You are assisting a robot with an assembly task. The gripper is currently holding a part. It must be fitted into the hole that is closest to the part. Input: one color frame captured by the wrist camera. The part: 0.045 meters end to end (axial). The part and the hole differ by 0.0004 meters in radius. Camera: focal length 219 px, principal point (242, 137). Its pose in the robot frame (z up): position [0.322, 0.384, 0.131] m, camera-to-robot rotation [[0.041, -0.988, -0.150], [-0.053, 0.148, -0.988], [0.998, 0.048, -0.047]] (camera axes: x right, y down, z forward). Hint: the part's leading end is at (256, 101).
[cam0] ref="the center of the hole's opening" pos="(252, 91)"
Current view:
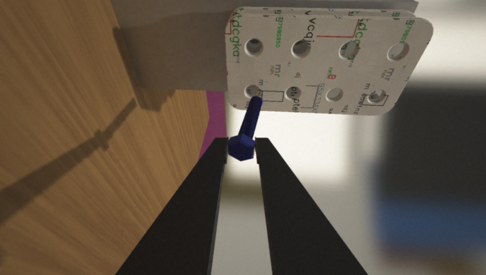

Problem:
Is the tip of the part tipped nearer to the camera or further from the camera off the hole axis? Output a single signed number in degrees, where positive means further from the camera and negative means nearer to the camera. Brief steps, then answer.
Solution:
If it were straight, the part would be seen about 33° from end-on
It's seen about 33° from end-on
Its rear end leans 33 - 33 = 0°
Final answer: 0
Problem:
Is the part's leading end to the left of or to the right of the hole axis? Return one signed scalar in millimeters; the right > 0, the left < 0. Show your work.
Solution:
Tip at (256, 101), hole at (252, 91)
Gap along the axis ≈ 6.9 mm
Pushed straight in, it lands at (256, 95)
Its miss has a component of 4.7 px to the right
Scale that way ≈ 1.57 px/mm
Offset = 4.7 / 1.57 = 3.0 mm
Final answer: 3.0
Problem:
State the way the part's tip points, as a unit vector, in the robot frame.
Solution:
[0.54, -0.83, 0.15]
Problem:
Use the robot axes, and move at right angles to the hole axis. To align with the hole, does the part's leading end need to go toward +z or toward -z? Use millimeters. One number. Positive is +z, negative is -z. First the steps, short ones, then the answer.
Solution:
Move to the right ≈ -3.0 mm, along [-0.01, 0.00, 1.00]
Move further from the camera ≈ -2.3 mm, along [-0.83, -0.55, -0.01]
z: -3.0 × 1.0 + -2.3 × -0.01 = -3.0 mm
Final answer: -3.0
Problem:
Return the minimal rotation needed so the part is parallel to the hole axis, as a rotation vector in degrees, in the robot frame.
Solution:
[7, 5, 0]
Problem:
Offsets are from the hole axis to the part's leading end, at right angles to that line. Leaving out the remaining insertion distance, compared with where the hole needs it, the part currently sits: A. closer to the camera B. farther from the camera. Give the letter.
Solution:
B
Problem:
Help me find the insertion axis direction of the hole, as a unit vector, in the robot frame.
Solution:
[0.55, -0.83, 0.00]
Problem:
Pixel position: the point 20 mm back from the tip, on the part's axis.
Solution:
(250, 120)
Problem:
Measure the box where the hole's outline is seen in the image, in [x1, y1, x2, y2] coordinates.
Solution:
[245, 85, 259, 97]
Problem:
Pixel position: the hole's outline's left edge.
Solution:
(245, 91)
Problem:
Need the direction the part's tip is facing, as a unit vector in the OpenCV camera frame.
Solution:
[0.21, -0.65, 0.73]
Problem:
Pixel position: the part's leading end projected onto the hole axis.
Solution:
(251, 97)
